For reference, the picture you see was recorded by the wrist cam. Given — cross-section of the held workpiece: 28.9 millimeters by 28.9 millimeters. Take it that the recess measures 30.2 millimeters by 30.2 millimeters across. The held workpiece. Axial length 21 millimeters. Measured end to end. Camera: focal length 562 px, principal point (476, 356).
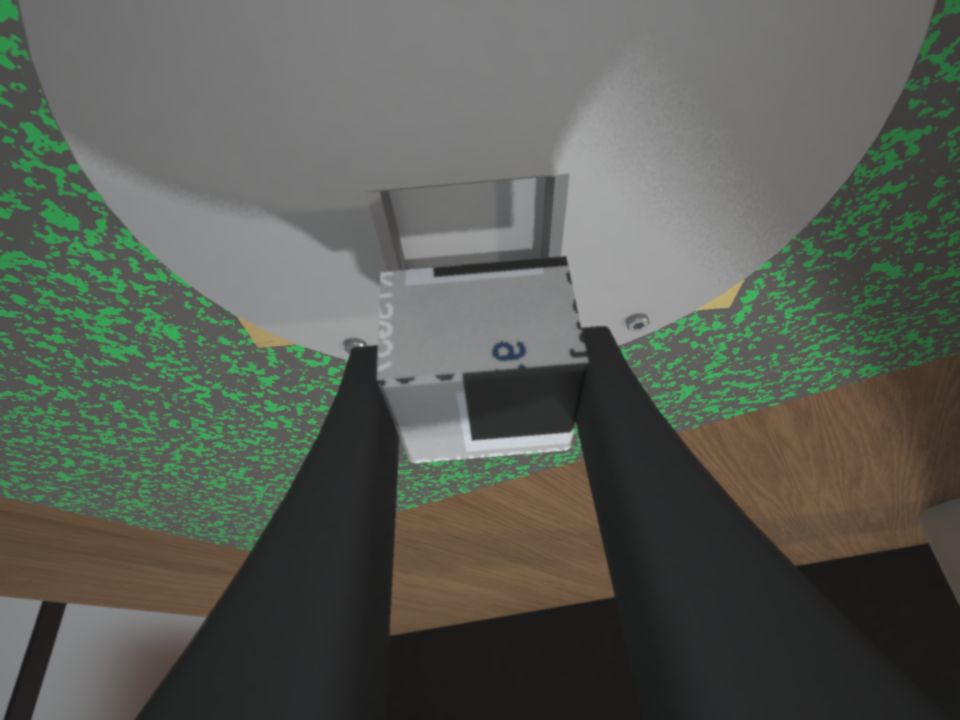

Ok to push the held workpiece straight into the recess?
Yes. It's lined up and straight, so guide it straight in.
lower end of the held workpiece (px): (477, 315)
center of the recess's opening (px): (473, 253)
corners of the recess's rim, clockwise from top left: (379, 199), (556, 184), (547, 296), (407, 308)
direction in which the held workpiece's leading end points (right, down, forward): [-0.07, -0.84, 0.54]
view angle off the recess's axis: 46.7°
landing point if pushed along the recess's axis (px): (472, 253)
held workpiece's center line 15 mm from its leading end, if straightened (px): (484, 389)
